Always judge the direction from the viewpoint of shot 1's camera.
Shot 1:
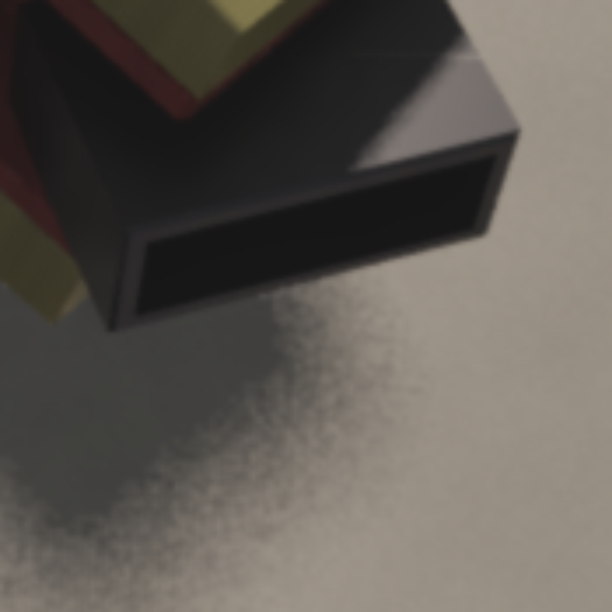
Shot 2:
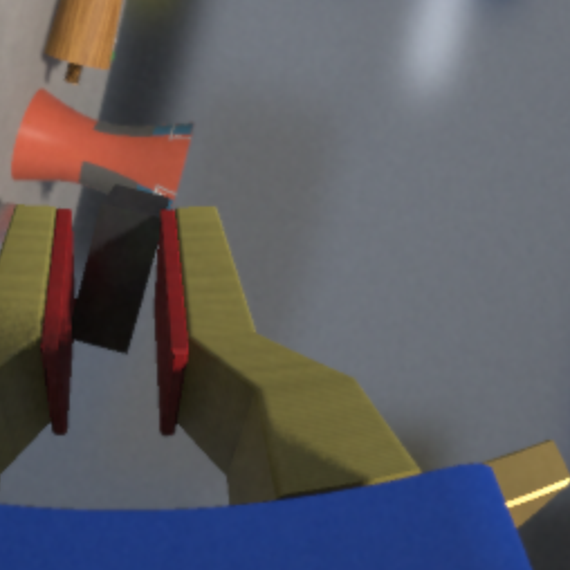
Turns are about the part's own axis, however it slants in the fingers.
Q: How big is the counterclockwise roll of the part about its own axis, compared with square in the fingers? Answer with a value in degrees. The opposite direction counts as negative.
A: 13

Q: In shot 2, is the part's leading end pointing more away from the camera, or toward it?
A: Away

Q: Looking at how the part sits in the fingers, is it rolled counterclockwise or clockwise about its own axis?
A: Counterclockwise
